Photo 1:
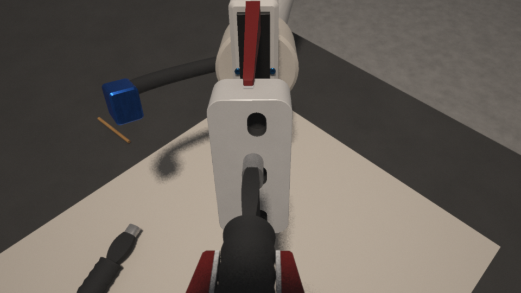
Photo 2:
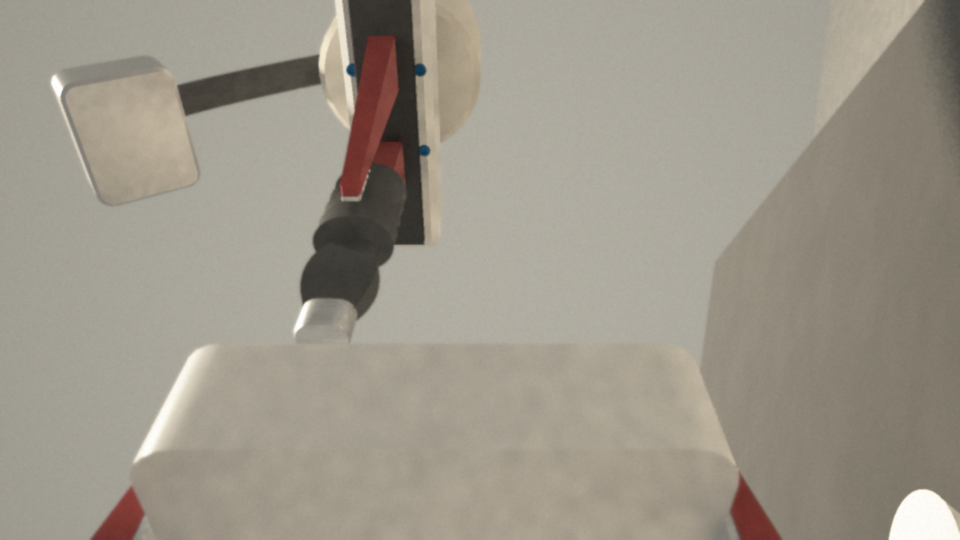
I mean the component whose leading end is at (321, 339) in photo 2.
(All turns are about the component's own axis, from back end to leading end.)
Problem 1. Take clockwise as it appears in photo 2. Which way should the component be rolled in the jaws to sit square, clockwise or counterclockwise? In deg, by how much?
0 degrees
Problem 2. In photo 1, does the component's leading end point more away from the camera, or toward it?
away
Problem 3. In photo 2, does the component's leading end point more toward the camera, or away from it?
toward
